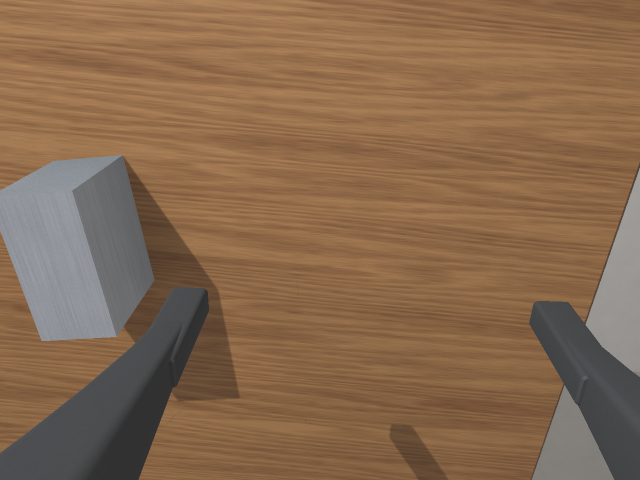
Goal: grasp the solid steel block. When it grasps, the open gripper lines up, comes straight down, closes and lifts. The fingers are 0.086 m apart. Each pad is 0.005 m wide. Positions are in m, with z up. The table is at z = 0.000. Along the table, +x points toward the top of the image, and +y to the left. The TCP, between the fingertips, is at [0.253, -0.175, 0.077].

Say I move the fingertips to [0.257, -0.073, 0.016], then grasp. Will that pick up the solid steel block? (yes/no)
yes

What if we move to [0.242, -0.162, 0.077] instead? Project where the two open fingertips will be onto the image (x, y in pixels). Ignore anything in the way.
[166, 335] and [476, 347]

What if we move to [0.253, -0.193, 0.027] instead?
[291, 227] and [534, 235]
